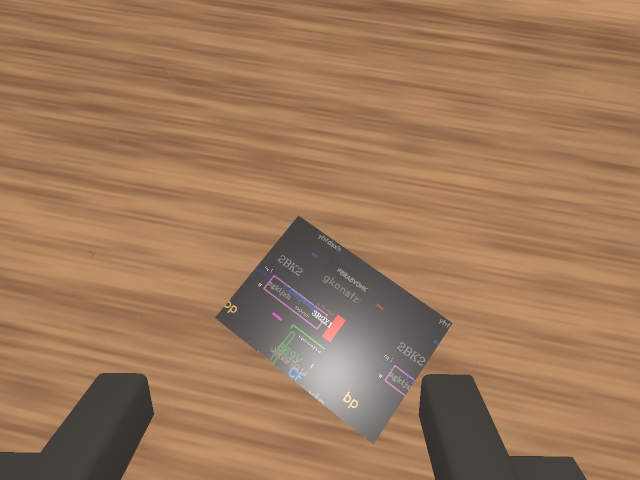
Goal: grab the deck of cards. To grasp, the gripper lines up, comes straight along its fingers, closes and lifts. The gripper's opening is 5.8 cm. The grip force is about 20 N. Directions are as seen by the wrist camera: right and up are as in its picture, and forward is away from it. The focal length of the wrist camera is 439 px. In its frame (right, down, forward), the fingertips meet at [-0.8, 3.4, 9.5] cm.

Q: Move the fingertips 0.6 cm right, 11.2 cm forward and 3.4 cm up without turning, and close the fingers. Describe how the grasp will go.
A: It slips out of the fingers as they lift.

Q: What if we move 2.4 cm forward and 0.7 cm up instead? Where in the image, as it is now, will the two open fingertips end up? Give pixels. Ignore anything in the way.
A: [185, 337] and [399, 337]

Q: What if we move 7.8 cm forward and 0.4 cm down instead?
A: [227, 335] and [374, 335]
